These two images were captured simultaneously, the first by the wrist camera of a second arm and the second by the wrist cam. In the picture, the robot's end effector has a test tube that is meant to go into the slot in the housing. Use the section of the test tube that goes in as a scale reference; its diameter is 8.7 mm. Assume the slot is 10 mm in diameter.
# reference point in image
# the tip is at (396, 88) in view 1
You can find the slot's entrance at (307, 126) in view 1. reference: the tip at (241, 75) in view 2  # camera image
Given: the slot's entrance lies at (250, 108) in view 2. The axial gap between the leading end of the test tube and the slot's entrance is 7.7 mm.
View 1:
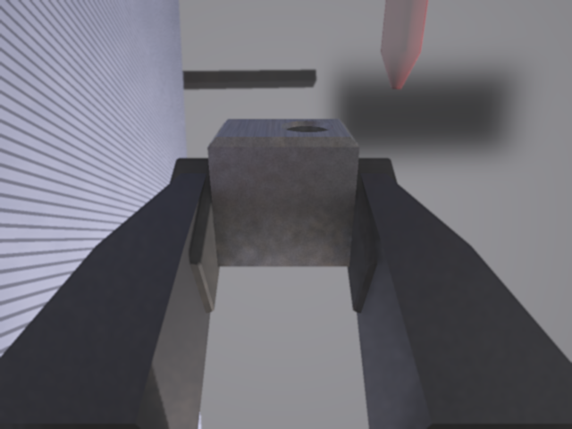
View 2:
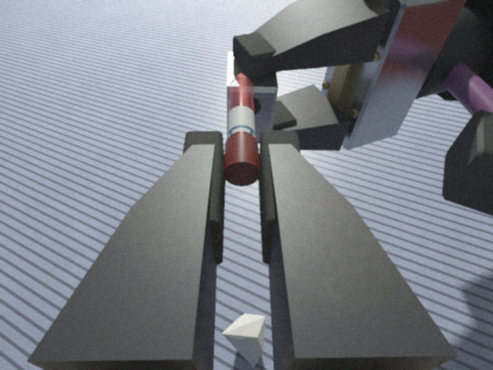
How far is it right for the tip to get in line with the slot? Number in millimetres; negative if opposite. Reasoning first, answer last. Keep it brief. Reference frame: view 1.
Tip at (396, 88), slot at (307, 126)
Gap along the axis ≈ 7.7 mm
Pushed straight in, it lands at (392, 121)
Its miss has a component of 84.2 px right
Scale that way ≈ 4.3 px/mm
Offset = 84.2 / 4.3 = 19.6 mm
Answer: -19.6
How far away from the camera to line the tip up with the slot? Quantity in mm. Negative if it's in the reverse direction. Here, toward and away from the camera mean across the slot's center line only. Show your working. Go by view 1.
View 1: tip at (396, 88), slot at (307, 126)
View 2: tip at (241, 75), slot at (250, 108)
Let g be the gap along the axis, d the offset away from view 1's camera, and s the offset to the right in view 1
s ≈ 19.6 mm
In view 1 it looks 8.8 mm out along the axis: 0.98 g + 0.21 d - 0.02 s = 8.8
In view 2 it looks -3.0 mm across the axis (right is positive): -0.97 d + 0.26 s = -3.0
Solving: g = 7.6 mm, d = 8.3 mm
Answer: -8.3
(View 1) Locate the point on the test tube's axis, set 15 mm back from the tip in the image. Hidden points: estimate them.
(404, 15)
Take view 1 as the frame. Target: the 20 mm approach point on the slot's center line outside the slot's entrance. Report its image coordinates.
(309, 29)
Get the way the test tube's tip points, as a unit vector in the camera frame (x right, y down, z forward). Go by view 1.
[0.00, 0.90, 0.43]
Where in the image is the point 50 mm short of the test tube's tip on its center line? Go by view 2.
(241, 171)
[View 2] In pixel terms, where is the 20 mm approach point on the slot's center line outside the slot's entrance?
(251, 138)
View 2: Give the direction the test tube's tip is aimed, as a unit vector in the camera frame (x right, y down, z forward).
[-0.01, -0.76, 0.65]
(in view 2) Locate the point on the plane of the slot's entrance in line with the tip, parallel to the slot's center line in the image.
(240, 65)
